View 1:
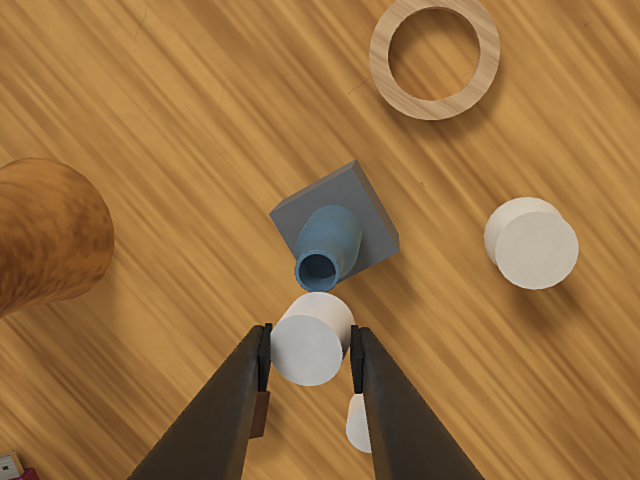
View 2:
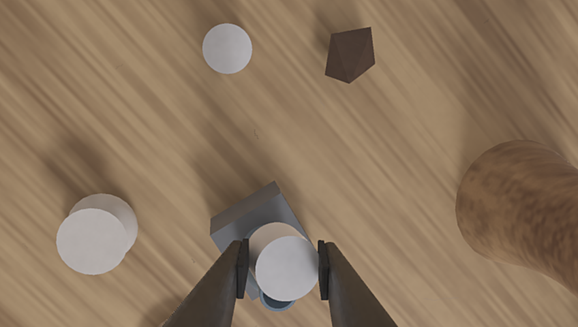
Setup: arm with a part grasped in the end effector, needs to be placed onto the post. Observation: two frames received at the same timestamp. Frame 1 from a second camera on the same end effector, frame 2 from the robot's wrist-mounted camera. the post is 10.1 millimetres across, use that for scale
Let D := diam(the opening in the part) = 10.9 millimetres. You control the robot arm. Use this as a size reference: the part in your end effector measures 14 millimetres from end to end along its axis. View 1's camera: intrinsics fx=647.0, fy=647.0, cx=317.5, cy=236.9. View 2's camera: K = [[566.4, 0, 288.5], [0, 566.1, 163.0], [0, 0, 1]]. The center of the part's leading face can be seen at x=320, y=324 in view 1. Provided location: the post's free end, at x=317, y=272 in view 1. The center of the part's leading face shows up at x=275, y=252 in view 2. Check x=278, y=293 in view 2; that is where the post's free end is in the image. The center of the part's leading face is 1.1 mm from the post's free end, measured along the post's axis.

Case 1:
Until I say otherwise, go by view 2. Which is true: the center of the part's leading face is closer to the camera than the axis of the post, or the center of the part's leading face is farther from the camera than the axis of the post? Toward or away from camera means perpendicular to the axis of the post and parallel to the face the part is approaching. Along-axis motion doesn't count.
Closer
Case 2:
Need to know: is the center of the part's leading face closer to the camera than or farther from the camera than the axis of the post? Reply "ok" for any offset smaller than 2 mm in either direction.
Closer
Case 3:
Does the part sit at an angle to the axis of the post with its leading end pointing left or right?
Left
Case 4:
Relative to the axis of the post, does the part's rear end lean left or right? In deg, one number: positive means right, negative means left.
8
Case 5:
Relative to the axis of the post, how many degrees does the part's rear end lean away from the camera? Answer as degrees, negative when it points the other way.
0
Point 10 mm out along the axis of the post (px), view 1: x=311, y=286
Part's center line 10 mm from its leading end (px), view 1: x=309, y=343
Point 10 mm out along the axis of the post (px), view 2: x=283, y=310
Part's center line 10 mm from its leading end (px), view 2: x=284, y=264
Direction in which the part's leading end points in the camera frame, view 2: [-0.25, -0.13, 0.96]
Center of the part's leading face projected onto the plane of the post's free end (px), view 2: x=274, y=250
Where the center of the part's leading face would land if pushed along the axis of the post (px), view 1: x=321, y=322
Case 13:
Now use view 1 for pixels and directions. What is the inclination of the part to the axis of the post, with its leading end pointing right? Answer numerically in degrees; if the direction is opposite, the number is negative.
6
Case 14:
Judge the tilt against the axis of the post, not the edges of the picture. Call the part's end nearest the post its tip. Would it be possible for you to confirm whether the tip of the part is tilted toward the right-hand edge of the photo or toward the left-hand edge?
It is tilted toward the right-hand edge.
